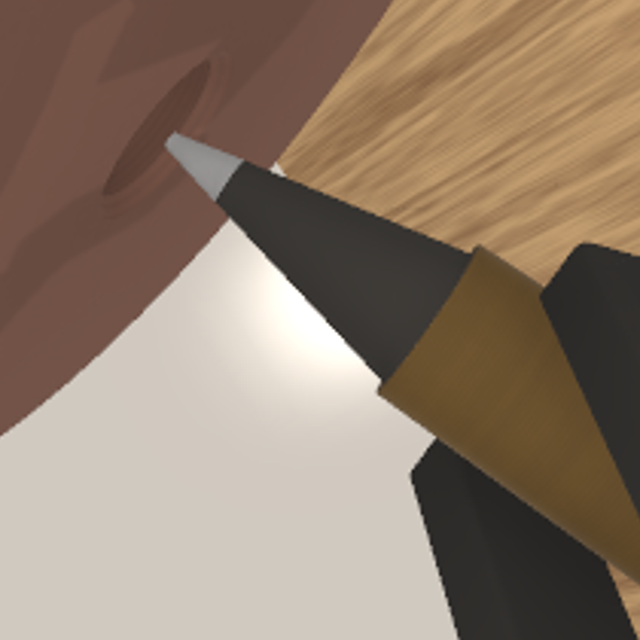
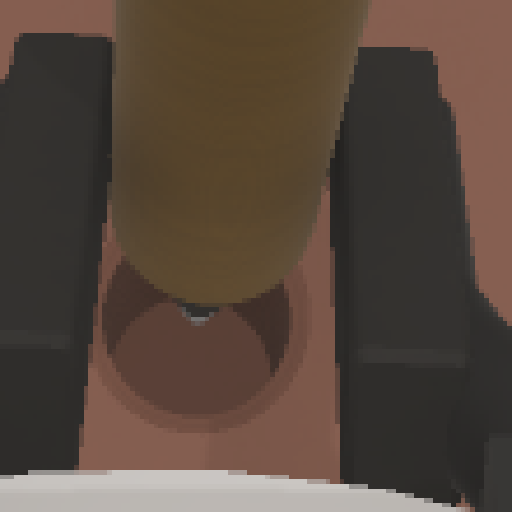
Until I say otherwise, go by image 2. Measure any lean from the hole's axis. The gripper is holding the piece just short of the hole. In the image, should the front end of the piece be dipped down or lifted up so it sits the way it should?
up
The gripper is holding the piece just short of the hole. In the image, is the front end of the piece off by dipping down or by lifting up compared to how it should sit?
down
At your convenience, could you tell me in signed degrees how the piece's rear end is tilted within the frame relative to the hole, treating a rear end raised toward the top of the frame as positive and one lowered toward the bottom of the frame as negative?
+6.9°
